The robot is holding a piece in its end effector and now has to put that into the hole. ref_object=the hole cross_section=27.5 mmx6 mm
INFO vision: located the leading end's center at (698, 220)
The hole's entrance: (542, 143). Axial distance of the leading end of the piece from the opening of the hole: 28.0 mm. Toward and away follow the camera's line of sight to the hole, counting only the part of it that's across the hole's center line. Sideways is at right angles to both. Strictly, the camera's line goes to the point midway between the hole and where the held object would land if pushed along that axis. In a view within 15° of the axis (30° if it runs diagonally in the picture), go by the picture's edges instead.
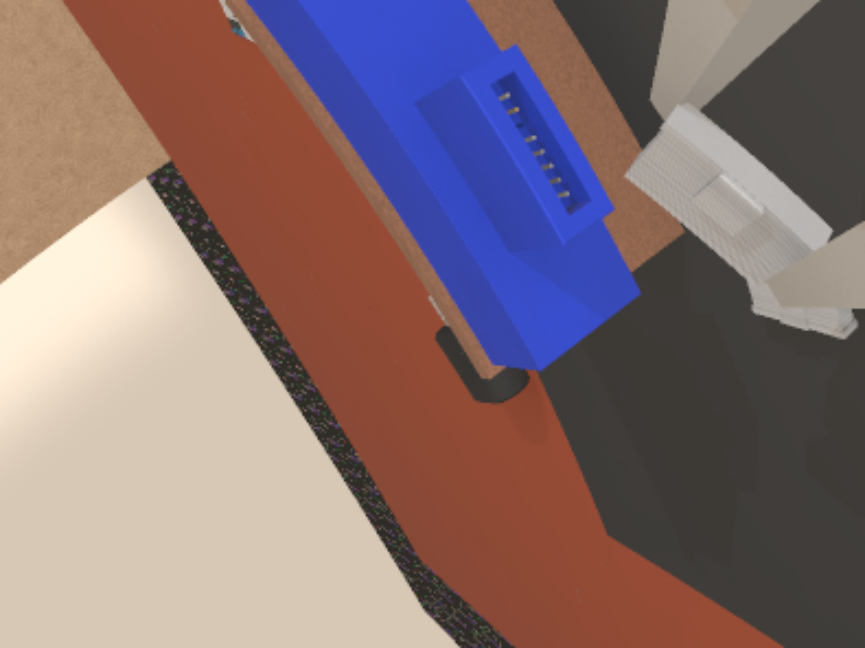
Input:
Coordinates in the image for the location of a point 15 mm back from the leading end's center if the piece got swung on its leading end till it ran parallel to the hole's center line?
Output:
(764, 215)
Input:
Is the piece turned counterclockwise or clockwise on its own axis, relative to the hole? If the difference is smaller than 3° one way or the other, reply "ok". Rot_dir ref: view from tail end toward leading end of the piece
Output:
counterclockwise
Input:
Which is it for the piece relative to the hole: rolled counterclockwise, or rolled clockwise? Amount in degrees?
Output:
counterclockwise, 15°
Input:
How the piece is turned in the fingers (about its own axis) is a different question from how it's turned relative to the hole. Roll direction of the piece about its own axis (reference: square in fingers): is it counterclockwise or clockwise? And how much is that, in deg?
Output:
counterclockwise, 24°
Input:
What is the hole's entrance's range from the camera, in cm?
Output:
16.0 cm
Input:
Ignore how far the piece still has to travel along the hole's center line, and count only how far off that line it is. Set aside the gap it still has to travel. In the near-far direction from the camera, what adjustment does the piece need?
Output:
Move it nearer the camera.
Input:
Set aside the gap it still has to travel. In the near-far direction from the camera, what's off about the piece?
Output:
It's too far from the camera.
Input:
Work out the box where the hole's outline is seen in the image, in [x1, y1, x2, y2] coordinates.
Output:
[489, 70, 591, 216]
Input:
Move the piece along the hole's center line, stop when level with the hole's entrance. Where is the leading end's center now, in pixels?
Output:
(600, 231)
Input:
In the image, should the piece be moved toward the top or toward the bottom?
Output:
Top
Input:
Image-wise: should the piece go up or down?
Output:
Up
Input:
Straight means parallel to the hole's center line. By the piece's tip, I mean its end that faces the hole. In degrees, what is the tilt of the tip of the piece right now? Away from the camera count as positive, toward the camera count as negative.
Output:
+6°
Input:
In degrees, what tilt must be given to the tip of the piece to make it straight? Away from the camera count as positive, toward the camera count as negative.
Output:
-6°
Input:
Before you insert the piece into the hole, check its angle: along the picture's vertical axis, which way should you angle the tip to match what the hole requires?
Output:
Up
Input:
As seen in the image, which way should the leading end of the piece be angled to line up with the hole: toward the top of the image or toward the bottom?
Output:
top
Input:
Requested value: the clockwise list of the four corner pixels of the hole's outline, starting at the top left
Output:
(489, 84), (513, 70), (591, 200), (569, 216)
